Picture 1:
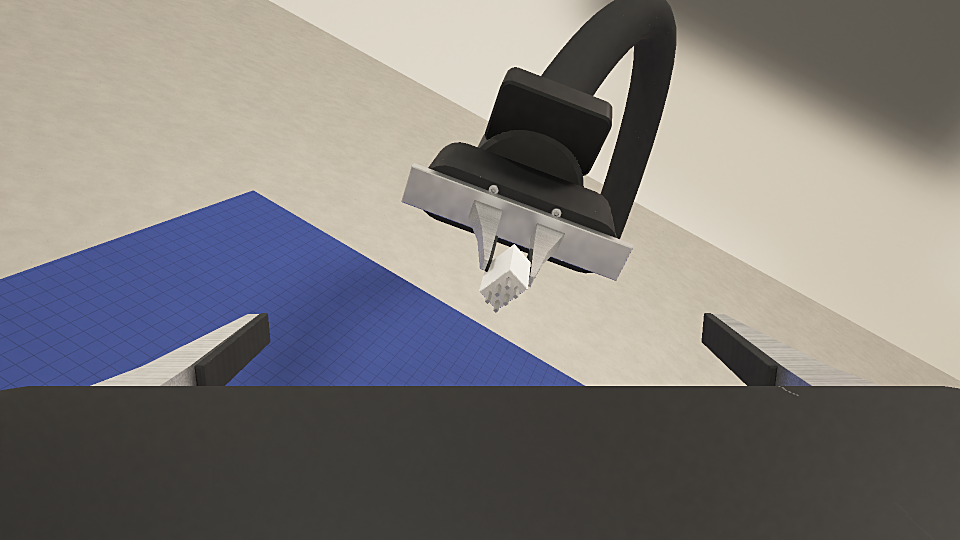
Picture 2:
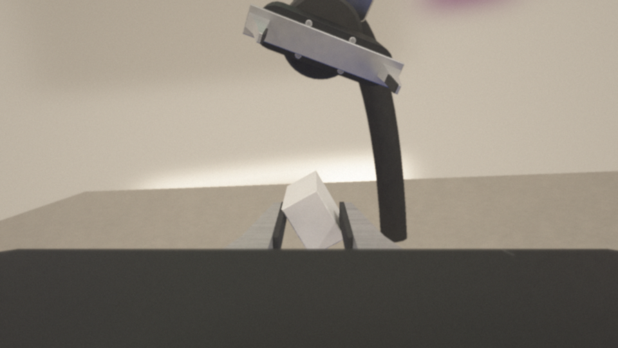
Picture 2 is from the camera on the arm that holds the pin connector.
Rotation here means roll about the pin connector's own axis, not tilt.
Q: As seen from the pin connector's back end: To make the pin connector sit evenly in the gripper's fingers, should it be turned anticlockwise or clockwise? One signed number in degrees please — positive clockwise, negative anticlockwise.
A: 30
